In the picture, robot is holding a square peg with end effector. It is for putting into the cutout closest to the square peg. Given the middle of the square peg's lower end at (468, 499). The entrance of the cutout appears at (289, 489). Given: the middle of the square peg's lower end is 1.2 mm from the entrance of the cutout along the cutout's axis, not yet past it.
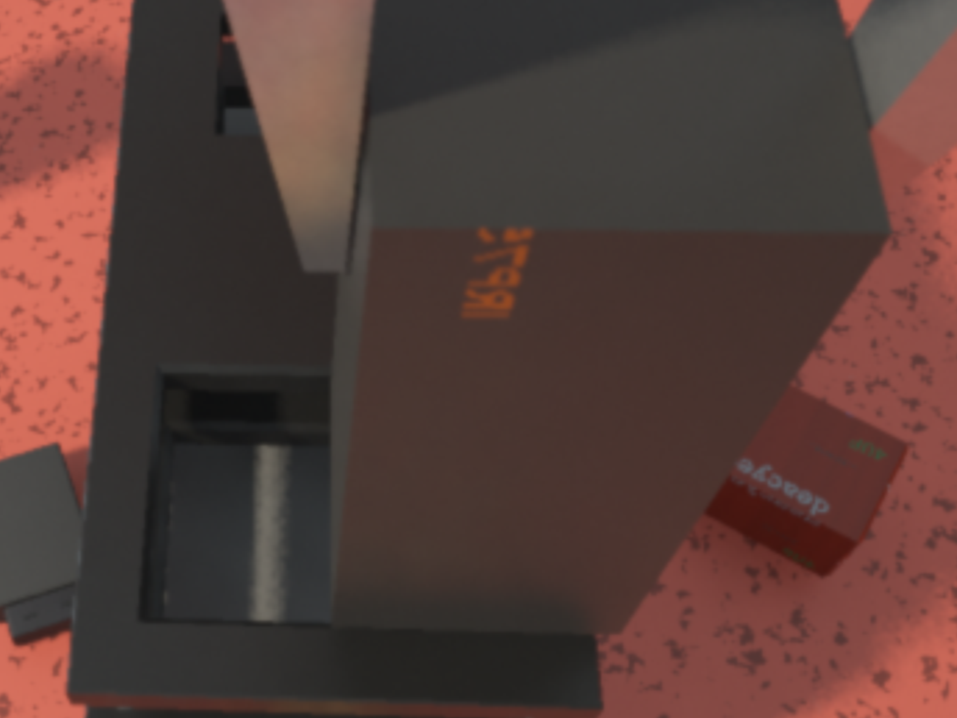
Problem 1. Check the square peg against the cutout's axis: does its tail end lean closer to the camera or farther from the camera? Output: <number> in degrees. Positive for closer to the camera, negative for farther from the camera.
0
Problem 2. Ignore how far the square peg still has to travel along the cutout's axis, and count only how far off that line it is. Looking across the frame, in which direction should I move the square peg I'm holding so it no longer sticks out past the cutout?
To the left.
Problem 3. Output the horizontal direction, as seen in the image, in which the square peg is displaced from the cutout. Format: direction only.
right
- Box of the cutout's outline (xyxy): [145, 369, 429, 622]
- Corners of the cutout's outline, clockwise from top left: (162, 369), (421, 373), (429, 622), (145, 615)
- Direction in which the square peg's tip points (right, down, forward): [0.04, 0.47, 0.88]
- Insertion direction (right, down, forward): [0.04, 0.47, 0.88]
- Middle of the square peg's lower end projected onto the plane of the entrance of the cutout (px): (467, 503)
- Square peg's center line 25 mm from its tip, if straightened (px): (494, 410)
